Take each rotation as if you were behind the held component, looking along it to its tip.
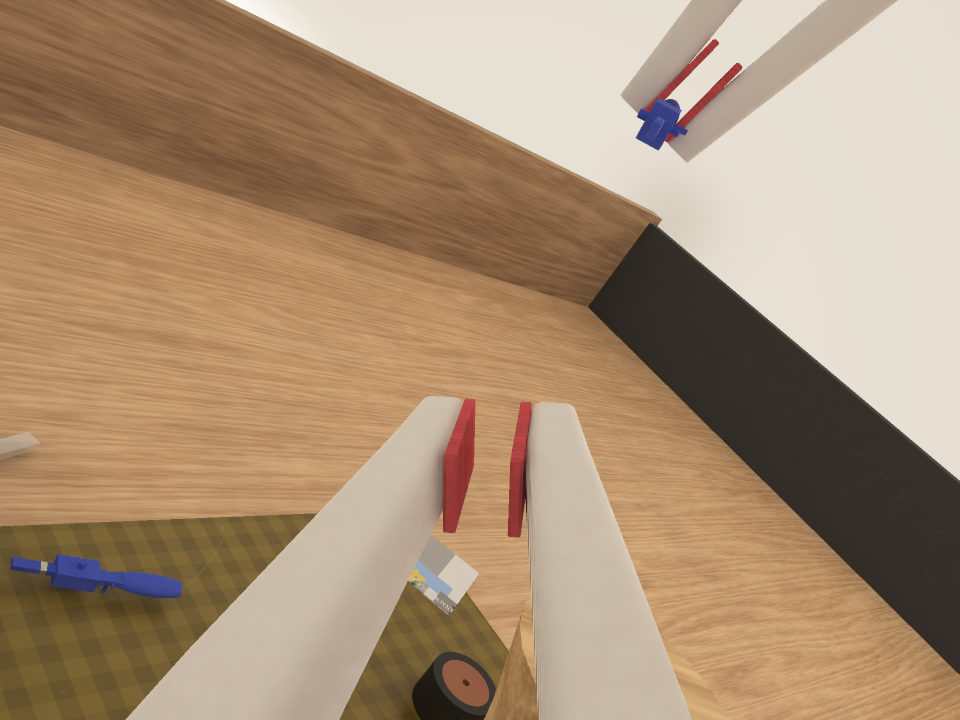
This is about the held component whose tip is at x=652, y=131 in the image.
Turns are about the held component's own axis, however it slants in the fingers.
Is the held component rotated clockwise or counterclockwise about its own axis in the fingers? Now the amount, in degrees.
clockwise, 16°
